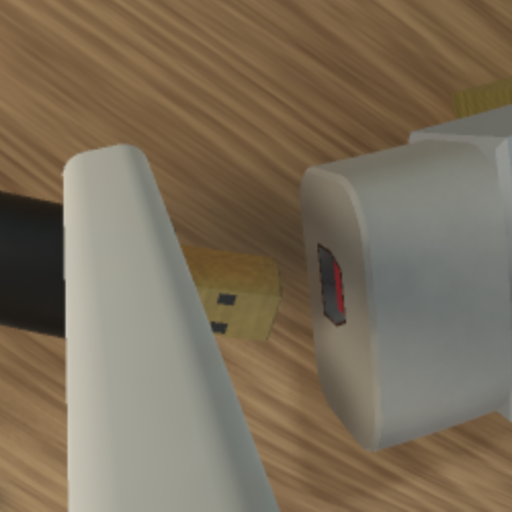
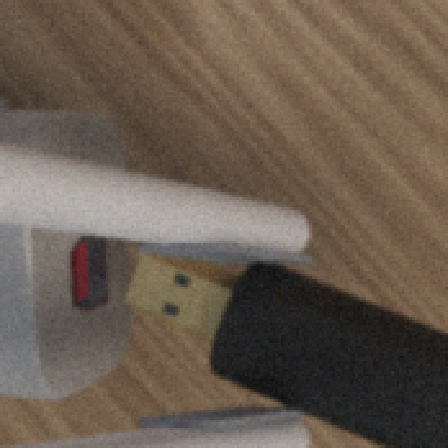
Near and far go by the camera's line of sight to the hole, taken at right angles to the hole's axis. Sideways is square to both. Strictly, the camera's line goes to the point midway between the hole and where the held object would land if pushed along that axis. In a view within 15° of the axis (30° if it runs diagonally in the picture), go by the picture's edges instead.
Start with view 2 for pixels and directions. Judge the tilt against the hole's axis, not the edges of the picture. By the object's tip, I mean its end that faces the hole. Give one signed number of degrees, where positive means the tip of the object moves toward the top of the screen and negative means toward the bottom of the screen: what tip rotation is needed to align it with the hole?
-18
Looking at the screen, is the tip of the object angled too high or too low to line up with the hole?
Too high
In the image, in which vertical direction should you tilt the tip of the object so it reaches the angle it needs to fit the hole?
Down
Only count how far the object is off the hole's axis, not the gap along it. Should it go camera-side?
No.
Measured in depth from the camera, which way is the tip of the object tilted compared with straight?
Toward the camera
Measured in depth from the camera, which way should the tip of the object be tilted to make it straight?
Away from the camera
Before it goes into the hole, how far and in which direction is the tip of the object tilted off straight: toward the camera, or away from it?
5° toward the camera
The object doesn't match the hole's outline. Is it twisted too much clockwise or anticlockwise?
clockwise
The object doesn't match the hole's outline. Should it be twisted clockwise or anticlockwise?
anticlockwise
